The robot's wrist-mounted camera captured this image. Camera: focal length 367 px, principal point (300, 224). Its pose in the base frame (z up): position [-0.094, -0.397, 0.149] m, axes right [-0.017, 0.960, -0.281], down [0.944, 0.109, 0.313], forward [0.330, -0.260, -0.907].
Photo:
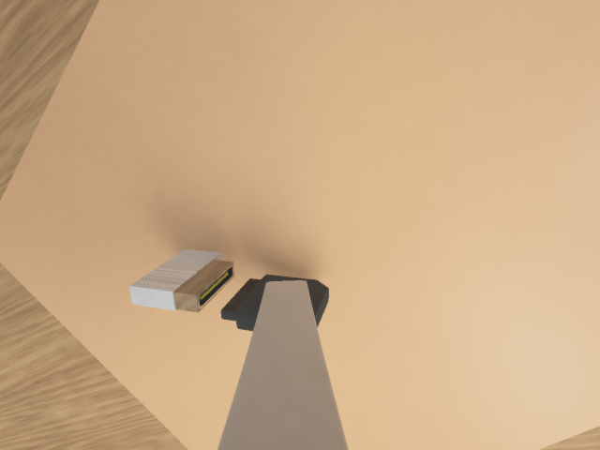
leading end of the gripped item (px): (236, 297)
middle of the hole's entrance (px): (217, 285)
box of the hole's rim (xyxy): [198, 265, 232, 307]
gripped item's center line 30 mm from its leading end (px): (304, 306)
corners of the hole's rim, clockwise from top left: (198, 296), (232, 265), (232, 275), (199, 307)
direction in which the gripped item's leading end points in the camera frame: [-0.96, -0.07, 0.27]
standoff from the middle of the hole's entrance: 8.5 mm
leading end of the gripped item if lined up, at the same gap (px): (235, 287)
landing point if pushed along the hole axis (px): (219, 294)
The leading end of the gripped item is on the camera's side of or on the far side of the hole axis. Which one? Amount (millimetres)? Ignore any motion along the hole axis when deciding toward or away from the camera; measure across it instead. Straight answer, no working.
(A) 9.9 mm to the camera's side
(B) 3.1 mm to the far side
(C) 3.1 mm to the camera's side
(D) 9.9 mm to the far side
B
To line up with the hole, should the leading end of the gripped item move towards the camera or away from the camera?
towards
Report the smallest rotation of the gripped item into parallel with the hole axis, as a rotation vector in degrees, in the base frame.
[0, 0, 0]
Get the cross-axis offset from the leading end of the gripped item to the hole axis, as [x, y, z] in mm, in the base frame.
[-5.0, -0.2, 0.6]
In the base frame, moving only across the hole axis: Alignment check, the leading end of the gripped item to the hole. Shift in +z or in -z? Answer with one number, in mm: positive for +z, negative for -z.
+0.6
